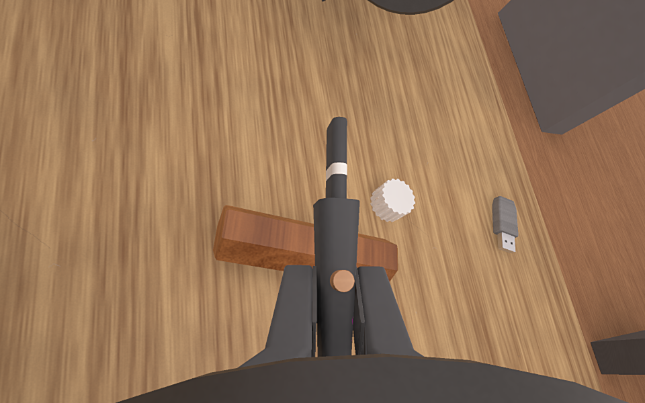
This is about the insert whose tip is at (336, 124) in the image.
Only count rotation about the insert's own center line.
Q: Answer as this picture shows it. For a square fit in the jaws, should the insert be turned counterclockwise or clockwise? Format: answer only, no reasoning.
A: Counterclockwise

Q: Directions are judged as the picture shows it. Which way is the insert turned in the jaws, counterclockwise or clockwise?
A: Clockwise

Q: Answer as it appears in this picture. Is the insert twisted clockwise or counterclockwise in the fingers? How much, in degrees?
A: Clockwise, 9°

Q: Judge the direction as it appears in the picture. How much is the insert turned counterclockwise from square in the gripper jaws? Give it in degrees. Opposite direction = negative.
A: -9
